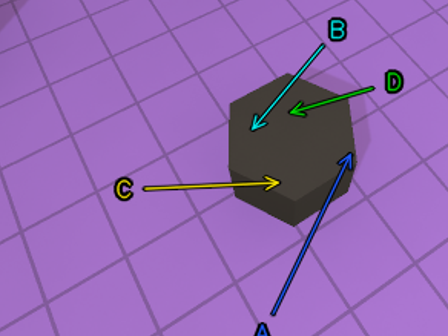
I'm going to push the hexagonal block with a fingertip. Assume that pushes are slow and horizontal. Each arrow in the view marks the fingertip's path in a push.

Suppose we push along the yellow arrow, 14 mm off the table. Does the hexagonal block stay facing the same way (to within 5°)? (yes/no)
no
